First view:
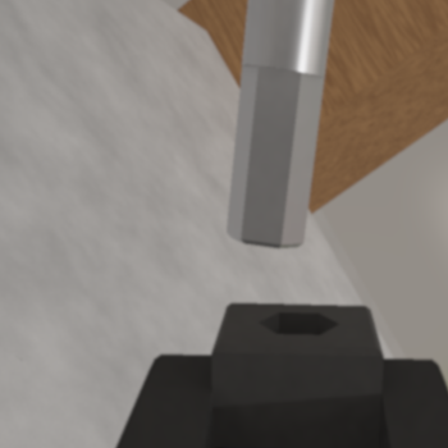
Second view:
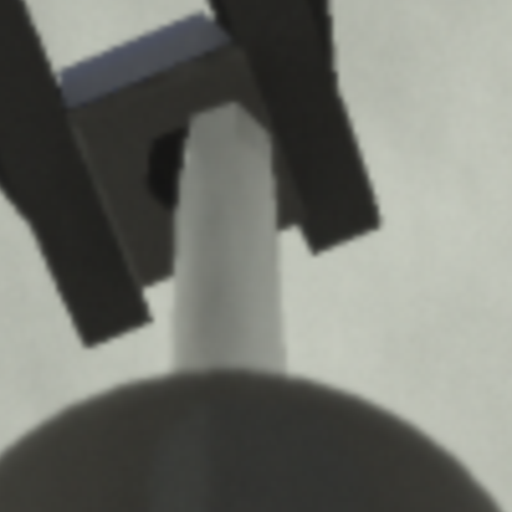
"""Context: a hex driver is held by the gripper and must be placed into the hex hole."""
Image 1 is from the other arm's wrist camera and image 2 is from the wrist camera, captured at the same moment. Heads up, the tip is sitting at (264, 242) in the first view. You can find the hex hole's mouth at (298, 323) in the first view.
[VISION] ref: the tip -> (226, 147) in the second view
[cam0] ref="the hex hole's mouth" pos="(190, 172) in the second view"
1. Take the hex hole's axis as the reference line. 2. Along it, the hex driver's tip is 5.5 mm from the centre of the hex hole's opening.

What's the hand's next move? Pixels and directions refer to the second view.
Tilt the hex driver's tail end 4 degrees to the right and 6 degrees toward the top of the picture, pivoting on its tip. Turn it 4 degrees anticlockwise, as seen from its tail end. Move the hex driver 2 mm to the left and 2 mm toward the bottom of the picture. Then slide it straight in.
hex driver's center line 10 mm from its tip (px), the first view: (283, 72)
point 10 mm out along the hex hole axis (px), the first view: (301, 168)
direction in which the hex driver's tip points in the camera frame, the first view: [-0.14, 0.95, 0.26]
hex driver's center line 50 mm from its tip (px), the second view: (229, 417)
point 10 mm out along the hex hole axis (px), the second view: (201, 192)
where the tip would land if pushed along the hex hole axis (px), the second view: (219, 137)
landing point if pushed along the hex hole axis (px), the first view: (264, 327)
